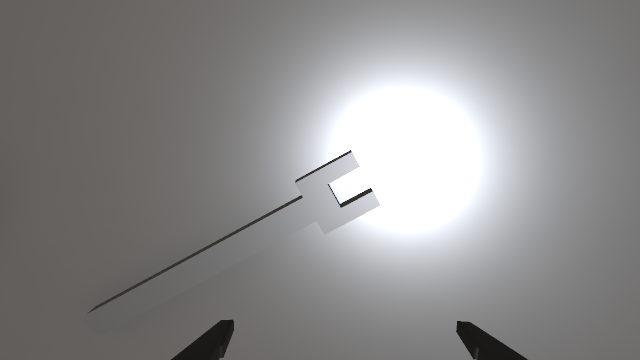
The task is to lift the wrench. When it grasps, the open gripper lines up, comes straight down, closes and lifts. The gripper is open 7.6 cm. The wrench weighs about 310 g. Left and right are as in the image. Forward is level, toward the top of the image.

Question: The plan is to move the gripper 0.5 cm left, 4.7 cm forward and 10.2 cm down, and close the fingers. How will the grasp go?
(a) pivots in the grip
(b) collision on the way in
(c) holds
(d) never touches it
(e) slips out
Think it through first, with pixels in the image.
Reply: Open fingertips: [262, 152] and [388, 153]
Their height above the table: 0.7 cm
Way in: clear.
The fingers overlap it by 0.3 cm from their tips.
They meet a corner or a slope.
That's too steep for friction to hold.
Answer: e

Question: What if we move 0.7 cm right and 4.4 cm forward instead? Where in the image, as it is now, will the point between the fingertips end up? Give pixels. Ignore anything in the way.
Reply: [370, 201]

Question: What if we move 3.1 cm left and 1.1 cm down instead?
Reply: [261, 307]

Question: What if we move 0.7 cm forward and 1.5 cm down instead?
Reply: [342, 286]

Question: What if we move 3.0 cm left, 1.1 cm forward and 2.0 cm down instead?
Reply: [265, 269]

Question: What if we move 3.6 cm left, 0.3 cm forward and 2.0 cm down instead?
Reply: [251, 288]

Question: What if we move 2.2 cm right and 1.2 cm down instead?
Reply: [401, 306]

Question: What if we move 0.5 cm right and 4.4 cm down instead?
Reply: [349, 268]
